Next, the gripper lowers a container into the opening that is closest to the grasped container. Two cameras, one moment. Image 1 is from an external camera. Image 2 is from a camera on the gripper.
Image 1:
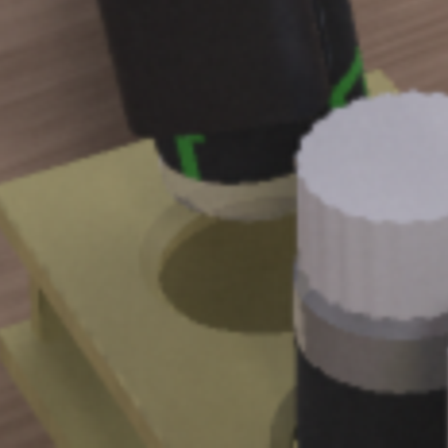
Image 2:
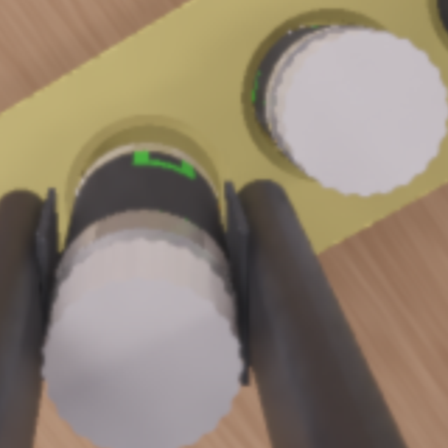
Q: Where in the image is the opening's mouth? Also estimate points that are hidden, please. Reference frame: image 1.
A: x=273, y=250
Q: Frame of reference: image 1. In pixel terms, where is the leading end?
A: x=272, y=165
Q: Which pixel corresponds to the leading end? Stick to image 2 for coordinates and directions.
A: x=146, y=210
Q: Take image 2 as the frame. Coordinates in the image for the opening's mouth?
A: x=149, y=199
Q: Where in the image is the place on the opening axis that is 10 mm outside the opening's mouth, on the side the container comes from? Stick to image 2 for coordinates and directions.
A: x=147, y=209
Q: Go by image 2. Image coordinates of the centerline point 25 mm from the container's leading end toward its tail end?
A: x=144, y=267
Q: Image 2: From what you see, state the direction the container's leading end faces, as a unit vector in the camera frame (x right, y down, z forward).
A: [0.02, -0.33, 0.94]
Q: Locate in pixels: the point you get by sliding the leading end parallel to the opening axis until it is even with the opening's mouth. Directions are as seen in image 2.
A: x=148, y=198
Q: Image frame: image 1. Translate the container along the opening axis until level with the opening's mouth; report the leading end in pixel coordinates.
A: x=274, y=249
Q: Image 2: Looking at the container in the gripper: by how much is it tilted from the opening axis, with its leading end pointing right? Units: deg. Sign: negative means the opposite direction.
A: -1
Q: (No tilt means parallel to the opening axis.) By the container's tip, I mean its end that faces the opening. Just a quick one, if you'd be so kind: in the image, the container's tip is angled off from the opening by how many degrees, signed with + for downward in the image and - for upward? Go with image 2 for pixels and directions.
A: -9°
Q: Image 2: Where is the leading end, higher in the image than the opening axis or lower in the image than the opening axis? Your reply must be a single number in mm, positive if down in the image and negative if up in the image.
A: -0.1
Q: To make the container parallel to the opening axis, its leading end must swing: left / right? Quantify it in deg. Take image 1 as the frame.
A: 9° left
